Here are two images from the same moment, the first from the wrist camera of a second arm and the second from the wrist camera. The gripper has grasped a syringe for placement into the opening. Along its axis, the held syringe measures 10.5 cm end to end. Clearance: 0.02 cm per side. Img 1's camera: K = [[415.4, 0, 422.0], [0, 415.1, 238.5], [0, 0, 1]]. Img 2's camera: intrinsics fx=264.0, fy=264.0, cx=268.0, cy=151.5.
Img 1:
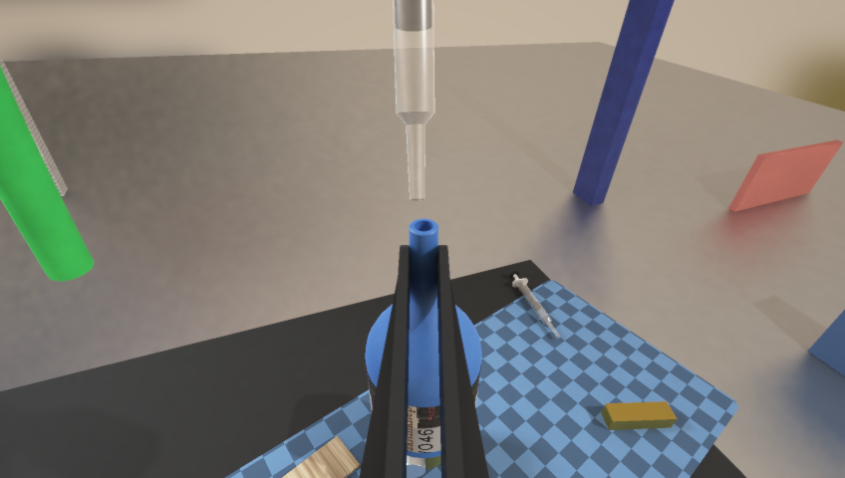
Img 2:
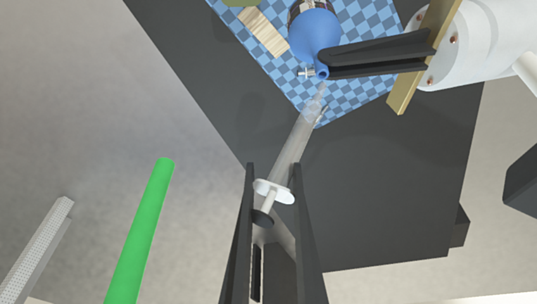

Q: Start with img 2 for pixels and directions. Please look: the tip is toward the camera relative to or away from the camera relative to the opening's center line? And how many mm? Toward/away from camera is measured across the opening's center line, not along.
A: away, 1.7 mm
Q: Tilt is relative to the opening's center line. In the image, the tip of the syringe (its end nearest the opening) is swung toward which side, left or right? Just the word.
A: right
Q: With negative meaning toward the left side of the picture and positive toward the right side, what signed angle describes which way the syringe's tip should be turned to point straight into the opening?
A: -21°
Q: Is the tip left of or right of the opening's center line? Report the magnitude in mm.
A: left, 0.7 mm
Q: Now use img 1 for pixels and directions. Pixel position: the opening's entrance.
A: (423, 225)
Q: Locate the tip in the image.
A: (417, 199)
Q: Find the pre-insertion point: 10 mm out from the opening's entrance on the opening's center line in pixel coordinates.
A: (423, 196)
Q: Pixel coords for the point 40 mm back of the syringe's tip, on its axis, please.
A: (414, 46)
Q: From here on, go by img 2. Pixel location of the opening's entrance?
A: (322, 74)
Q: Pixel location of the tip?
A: (323, 84)
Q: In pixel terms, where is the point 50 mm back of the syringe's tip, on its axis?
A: (300, 134)
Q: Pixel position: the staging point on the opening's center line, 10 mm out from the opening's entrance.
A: (324, 83)
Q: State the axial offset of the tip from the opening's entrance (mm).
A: 8.8 mm
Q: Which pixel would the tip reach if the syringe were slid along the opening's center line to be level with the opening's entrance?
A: (322, 77)
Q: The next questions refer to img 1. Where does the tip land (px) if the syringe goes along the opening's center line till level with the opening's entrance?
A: (417, 225)
